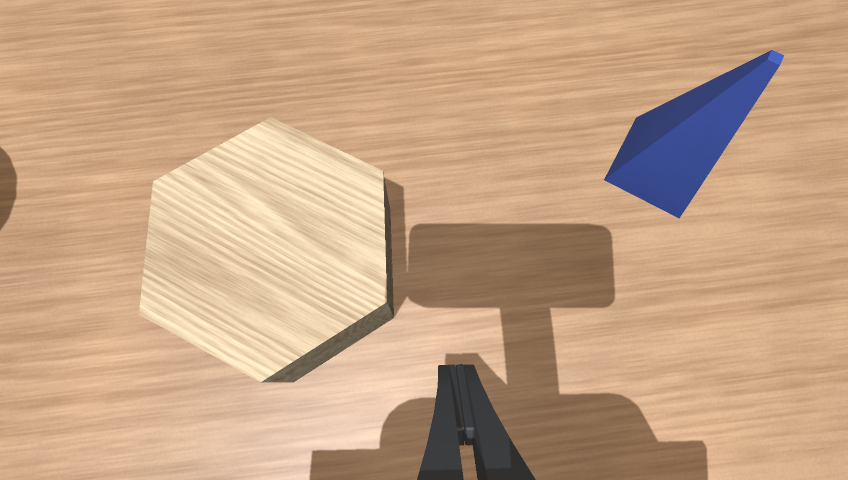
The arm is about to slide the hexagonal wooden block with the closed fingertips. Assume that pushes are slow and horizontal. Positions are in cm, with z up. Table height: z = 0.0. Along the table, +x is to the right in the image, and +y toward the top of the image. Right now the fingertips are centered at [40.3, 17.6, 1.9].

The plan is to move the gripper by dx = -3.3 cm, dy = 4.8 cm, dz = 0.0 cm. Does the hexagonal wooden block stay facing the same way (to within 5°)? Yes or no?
No
